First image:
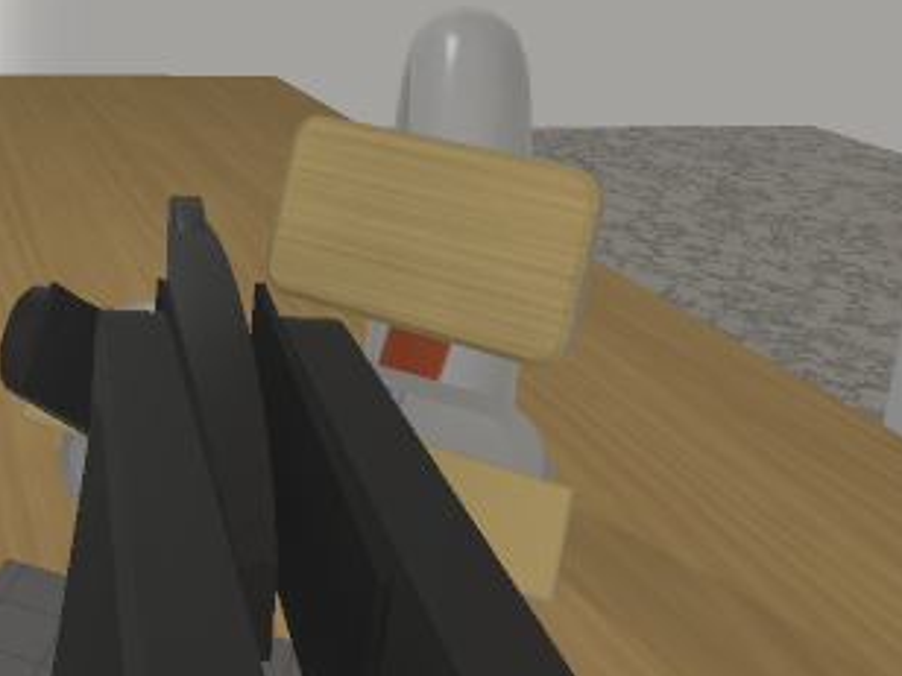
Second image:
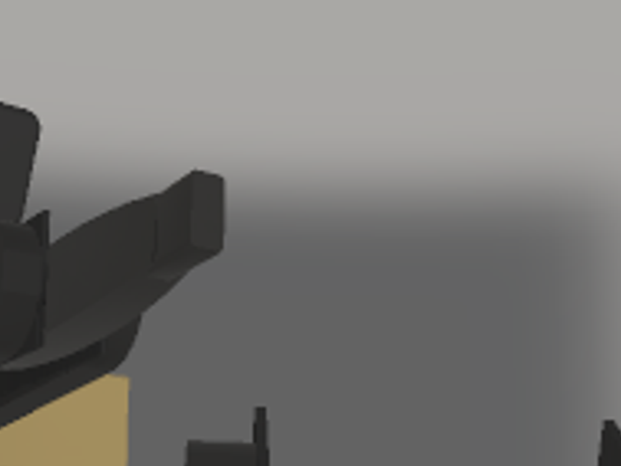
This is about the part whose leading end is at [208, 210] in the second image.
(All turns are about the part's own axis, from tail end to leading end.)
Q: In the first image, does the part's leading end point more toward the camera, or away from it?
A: away
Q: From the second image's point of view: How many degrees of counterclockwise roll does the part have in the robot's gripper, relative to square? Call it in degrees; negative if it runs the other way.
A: -2
